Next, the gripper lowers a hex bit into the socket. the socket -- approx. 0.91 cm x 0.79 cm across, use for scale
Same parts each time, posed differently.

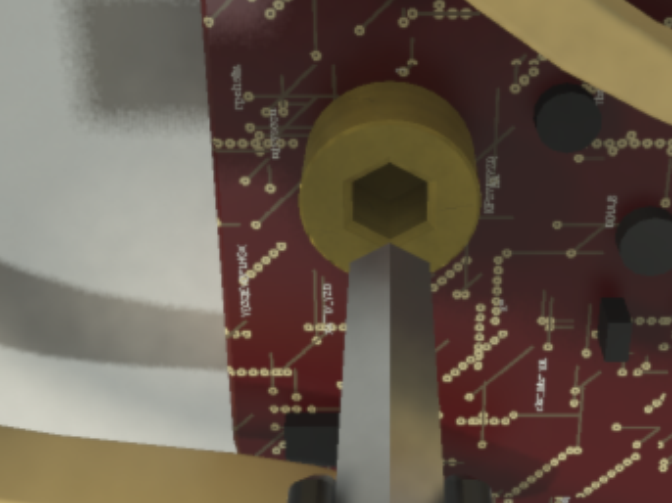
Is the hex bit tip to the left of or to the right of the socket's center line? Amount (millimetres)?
0.0 mm

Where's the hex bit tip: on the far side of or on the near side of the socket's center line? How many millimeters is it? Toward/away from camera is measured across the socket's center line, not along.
0.0 mm

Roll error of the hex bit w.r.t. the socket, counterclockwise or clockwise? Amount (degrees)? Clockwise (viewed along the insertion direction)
0°

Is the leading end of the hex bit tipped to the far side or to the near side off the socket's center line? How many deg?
0°
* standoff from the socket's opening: 15.0 mm

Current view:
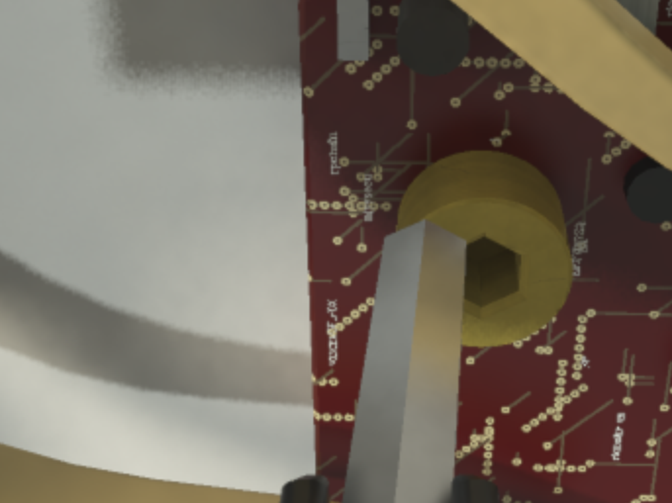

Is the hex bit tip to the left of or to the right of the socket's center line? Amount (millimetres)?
left, 5.6 mm

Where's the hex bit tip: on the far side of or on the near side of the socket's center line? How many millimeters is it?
near side, 11.9 mm

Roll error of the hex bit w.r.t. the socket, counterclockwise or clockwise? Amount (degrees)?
0°

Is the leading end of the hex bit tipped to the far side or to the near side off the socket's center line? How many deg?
near side, 3°
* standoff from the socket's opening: 14.3 mm

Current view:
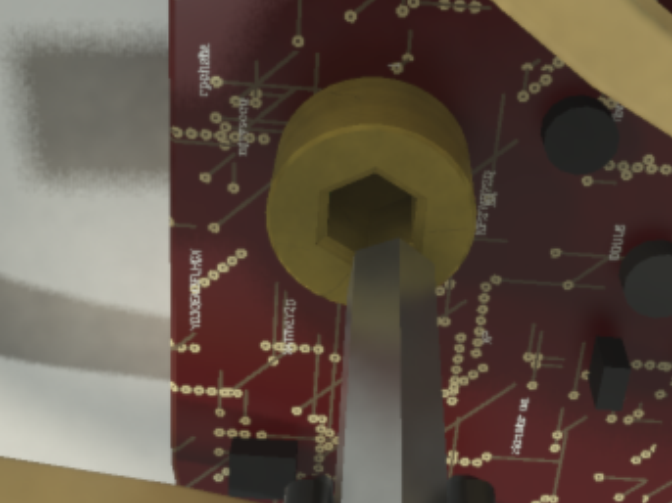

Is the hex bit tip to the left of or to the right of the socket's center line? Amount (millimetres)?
right, 1.8 mm

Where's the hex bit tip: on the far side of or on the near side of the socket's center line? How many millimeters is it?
far side, 5.3 mm

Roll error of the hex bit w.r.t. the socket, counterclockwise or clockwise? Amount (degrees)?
clockwise, 6°

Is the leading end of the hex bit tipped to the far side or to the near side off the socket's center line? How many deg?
0°
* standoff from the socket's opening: 0.1 mm

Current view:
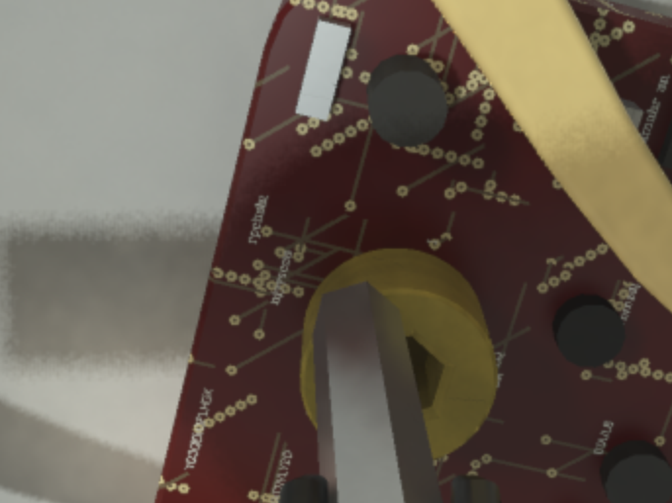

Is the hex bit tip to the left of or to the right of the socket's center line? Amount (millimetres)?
left, 3.7 mm

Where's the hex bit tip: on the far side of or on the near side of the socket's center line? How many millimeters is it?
near side, 7.0 mm

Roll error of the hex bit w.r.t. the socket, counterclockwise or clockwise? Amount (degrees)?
counterclockwise, 1°

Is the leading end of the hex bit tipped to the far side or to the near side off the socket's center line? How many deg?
near side, 1°
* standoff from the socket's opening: 0.3 mm
